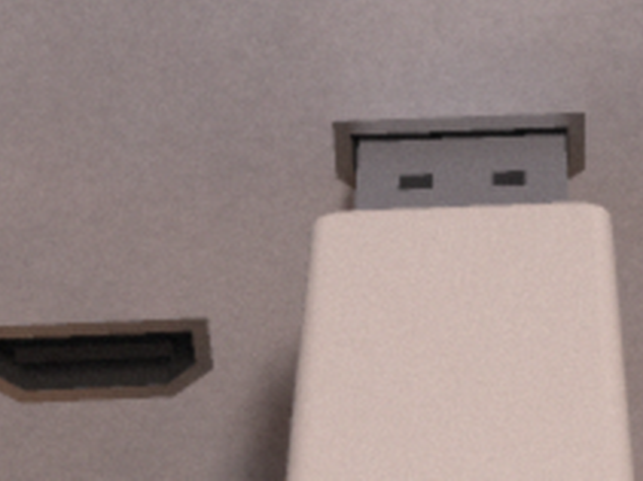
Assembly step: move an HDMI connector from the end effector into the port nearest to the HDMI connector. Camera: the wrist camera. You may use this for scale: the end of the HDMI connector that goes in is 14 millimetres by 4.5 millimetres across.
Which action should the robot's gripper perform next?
It's lined up and straight, so push it straight in.
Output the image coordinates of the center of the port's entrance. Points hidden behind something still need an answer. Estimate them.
[460, 160]
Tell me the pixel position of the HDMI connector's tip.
[463, 161]
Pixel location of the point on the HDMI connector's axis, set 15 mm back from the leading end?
[462, 330]
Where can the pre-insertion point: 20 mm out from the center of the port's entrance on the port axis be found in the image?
[459, 393]
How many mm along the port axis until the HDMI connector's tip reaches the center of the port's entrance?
0 mm
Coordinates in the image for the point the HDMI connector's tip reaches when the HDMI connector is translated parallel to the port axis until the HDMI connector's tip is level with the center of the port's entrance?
[463, 159]
